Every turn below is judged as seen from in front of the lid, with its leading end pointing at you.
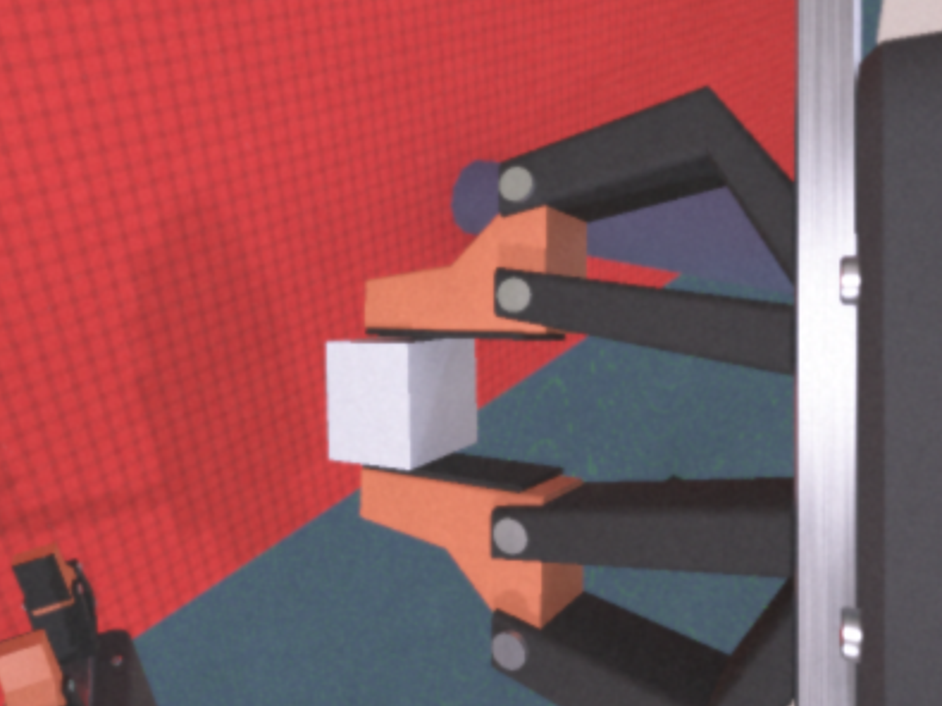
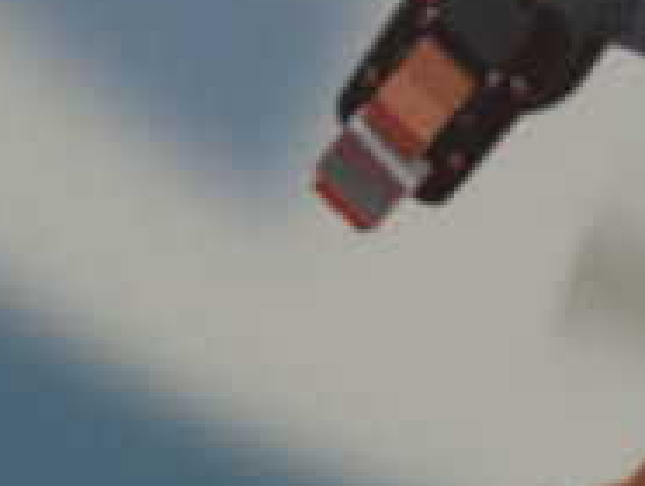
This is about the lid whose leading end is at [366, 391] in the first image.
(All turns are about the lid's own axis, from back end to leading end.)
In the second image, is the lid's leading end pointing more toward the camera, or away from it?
toward

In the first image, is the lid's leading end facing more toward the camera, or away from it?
away
